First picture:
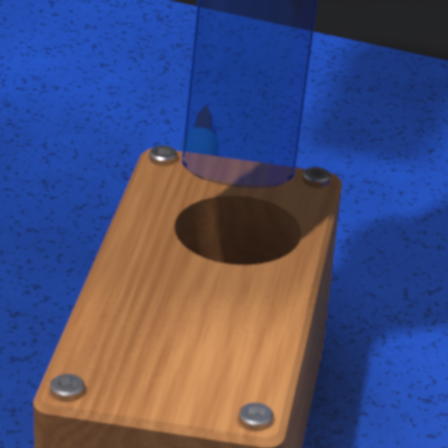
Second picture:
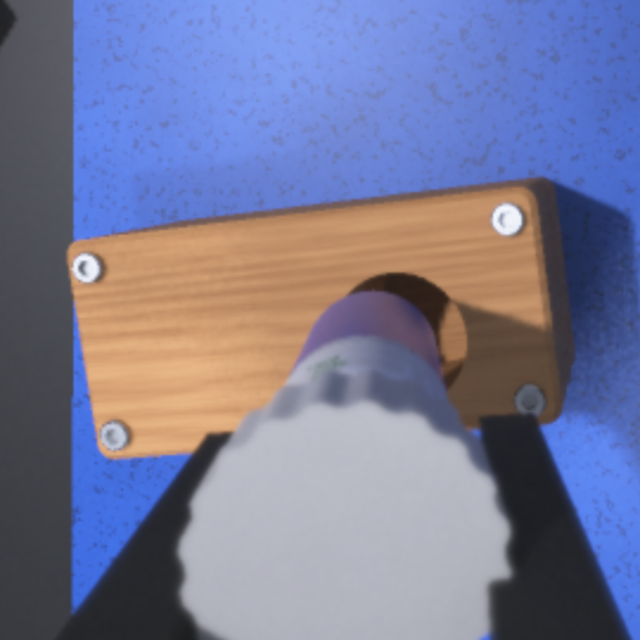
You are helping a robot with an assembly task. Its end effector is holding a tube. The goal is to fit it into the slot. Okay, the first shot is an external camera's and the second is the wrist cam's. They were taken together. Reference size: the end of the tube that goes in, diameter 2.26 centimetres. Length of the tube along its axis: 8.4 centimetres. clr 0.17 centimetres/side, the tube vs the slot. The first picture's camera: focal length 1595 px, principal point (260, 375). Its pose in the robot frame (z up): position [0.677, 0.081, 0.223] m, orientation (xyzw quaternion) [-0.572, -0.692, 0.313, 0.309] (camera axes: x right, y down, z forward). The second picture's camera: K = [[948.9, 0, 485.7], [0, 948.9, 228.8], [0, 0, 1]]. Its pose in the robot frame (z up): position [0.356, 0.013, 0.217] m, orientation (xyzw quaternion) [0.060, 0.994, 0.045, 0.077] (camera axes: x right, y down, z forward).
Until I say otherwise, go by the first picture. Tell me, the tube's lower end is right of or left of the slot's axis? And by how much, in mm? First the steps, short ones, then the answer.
Tip at (237, 171), slot at (238, 229)
Gap along the axis ≈ 14.1 mm
Pushed straight in, it lands at (233, 231)
Its miss has a component of 4.4 px left
Scale that way ≈ 4.89 px/mm
Offset = 4.4 / 4.89 = 0.9 mm
=> 0.9 mm left
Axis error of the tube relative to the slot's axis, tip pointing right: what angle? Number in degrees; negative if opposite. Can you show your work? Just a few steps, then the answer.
Tip at (237, 171)
30 mm back along its center line: (255, 21)
If it were straight, that would be at (247, 33)
The difference has a component of 7.1 px right
At about 5.29 px/mm, that's 7.1 / 5.29 = 1.3 mm
Its back end leans asin(1.3 / 30) = 2° that way, so its tip points left
=> -2
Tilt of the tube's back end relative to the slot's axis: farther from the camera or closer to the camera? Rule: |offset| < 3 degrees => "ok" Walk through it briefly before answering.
If it were straight, the tube would be seen about 59° from end-on
It's seen about 73° from end-on
Its back end leans 73 - 59 = 14° farther from the camera, so its tip points closer to the camera
=> Farther
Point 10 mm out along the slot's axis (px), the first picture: (241, 187)
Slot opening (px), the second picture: (398, 340)
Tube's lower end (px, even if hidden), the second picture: (372, 354)
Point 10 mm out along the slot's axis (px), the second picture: (385, 352)
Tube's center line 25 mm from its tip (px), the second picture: (367, 390)
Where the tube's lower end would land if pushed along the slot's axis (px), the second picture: (392, 337)
